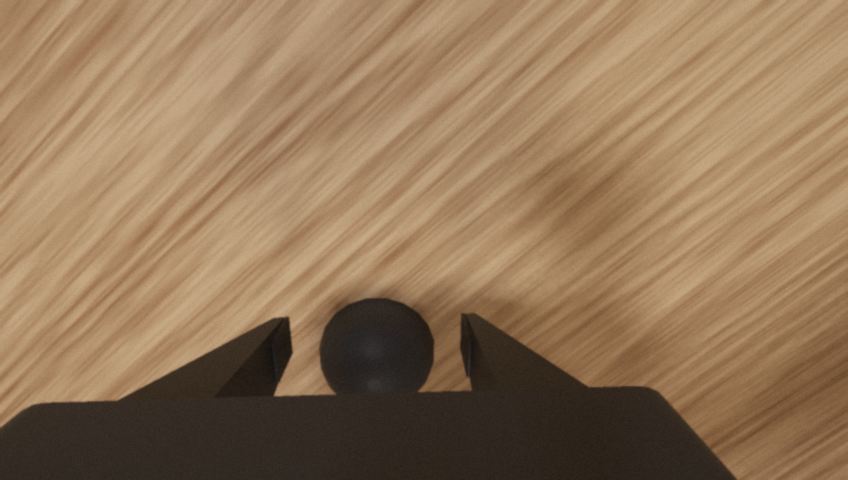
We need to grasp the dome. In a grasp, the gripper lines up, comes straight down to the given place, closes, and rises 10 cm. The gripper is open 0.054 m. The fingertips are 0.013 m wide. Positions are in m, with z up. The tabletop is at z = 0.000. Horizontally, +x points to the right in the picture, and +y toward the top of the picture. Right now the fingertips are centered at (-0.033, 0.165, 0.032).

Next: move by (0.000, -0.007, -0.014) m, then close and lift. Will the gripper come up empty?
Yes
